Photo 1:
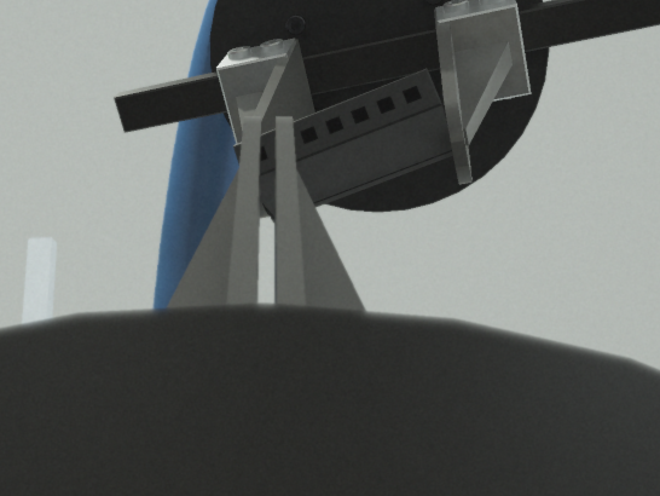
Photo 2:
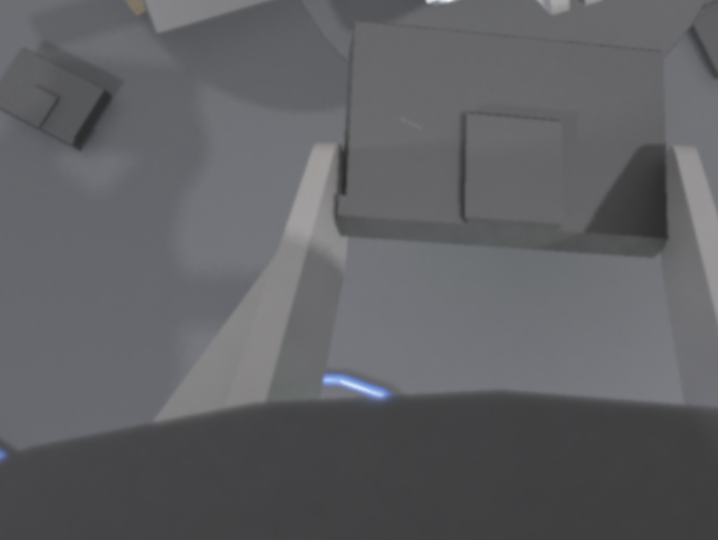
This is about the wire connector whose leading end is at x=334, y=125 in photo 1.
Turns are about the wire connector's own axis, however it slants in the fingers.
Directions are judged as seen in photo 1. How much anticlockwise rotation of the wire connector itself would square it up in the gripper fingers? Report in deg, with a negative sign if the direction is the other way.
-11.7
